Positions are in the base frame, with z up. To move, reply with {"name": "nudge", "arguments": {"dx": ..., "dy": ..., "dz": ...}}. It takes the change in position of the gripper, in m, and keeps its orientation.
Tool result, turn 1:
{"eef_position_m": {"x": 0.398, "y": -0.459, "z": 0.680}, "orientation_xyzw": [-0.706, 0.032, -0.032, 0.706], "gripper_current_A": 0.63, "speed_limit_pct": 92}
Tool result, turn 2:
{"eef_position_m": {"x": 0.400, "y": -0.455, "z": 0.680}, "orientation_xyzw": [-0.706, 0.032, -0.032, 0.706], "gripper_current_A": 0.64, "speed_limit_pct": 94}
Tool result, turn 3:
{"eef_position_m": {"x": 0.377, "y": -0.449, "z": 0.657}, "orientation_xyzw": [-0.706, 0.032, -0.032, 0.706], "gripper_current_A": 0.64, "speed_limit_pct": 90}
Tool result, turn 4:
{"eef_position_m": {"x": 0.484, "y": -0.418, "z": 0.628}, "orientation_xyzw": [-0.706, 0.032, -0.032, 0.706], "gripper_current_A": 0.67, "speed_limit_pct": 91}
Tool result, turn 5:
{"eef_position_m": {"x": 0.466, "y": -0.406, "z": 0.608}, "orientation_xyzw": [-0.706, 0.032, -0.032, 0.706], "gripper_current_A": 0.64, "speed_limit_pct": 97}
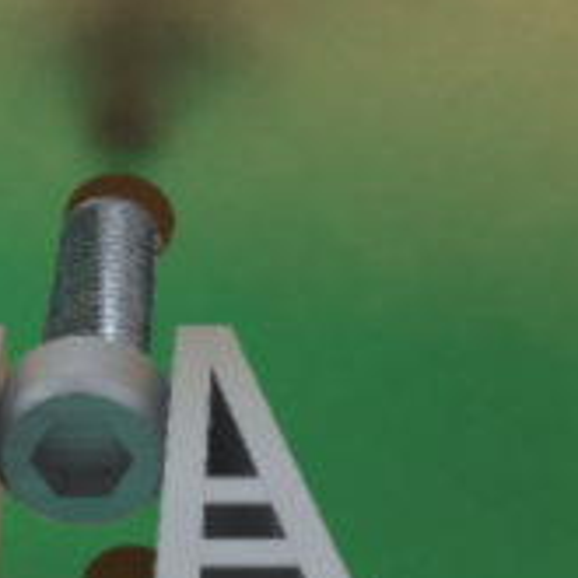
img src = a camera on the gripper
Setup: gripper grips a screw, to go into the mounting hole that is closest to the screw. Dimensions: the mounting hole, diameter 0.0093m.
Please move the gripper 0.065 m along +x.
{"name": "nudge", "arguments": {"dx": 0.065, "dy": 0.000, "dz": 0.000}}
